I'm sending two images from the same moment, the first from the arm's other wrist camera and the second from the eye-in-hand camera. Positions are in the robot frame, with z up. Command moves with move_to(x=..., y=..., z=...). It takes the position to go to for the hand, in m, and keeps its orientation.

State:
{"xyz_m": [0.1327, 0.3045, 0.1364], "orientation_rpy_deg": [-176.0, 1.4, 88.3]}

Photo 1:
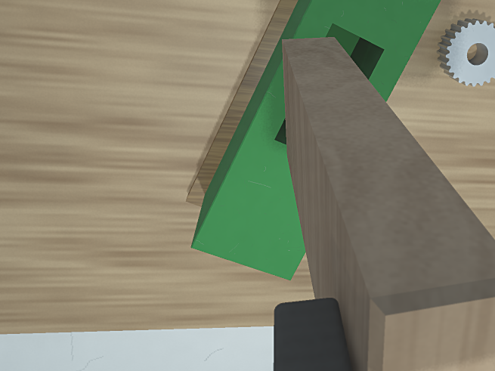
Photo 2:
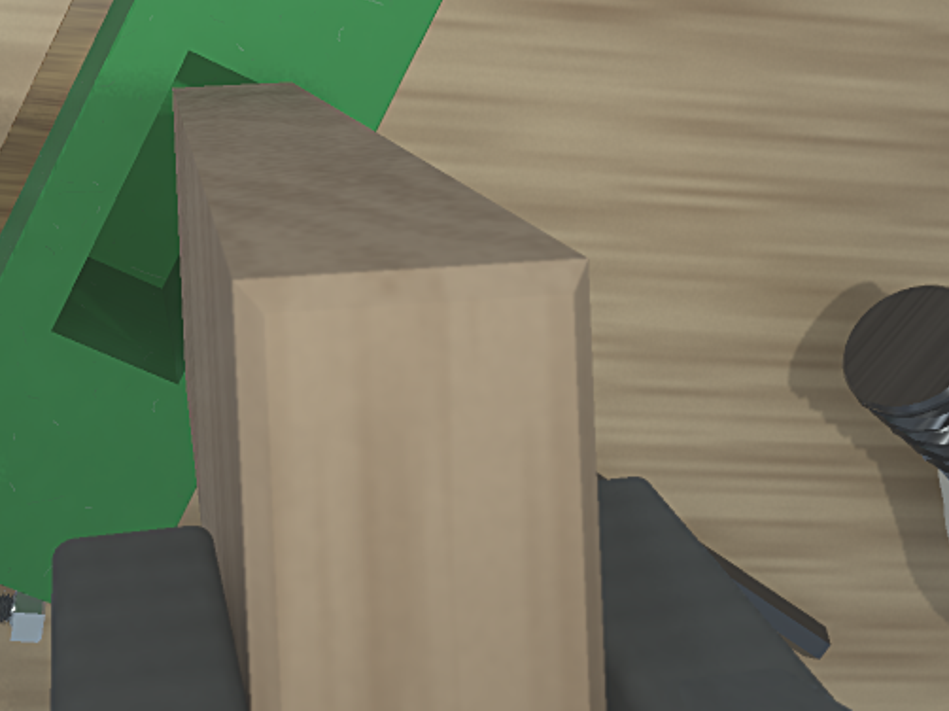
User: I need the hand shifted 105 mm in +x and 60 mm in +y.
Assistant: move_to(x=0.2377, y=0.3645, z=0.1364)
